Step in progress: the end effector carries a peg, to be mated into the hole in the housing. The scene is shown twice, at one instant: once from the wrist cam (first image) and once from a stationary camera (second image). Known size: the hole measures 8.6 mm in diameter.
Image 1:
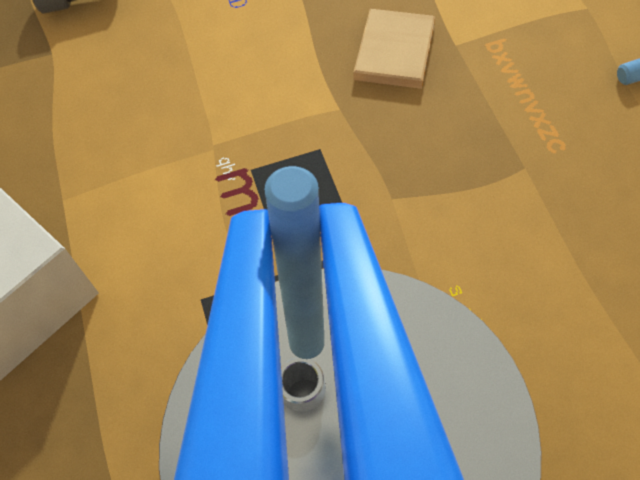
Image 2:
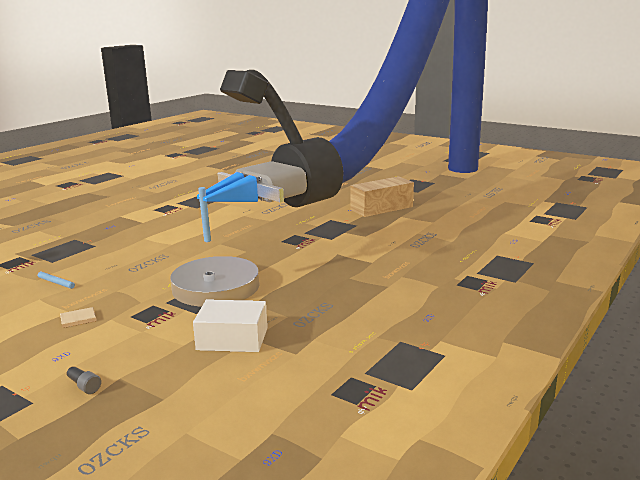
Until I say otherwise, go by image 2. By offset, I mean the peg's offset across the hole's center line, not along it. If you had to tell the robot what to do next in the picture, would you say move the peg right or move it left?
I'd say move it left.

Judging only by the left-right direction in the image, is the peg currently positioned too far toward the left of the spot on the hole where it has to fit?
No

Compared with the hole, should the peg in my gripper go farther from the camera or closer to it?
It should go closer to the camera.

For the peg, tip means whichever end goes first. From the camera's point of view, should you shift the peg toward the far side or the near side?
The near side

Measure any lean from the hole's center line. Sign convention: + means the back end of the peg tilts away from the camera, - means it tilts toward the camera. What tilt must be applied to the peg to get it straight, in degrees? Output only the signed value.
-1.9

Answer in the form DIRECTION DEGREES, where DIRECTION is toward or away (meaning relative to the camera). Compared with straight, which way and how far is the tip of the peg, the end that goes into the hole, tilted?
toward 1.9
